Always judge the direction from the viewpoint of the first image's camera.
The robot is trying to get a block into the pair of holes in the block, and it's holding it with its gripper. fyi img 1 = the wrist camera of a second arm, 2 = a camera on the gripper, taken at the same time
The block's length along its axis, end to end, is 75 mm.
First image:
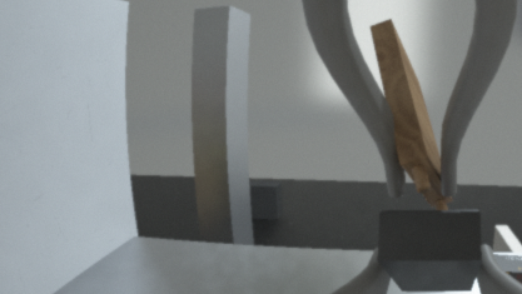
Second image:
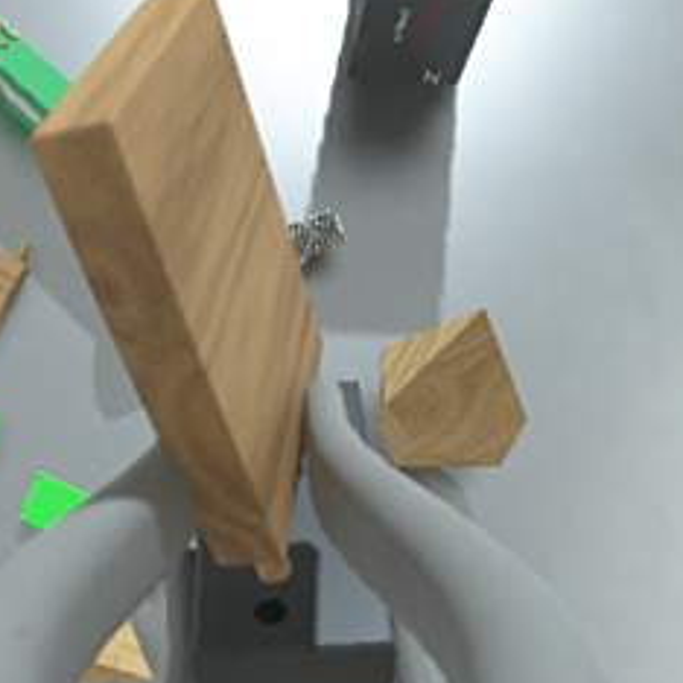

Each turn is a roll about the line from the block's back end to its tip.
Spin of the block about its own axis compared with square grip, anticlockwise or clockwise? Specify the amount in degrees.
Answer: 10° anticlockwise

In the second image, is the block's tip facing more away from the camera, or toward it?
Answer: away
